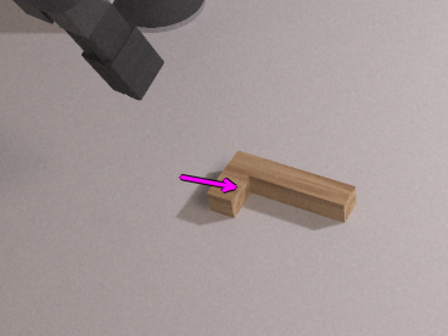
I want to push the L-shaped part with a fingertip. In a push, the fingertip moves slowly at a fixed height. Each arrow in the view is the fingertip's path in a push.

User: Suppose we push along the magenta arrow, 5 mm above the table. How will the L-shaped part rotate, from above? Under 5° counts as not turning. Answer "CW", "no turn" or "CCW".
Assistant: no turn
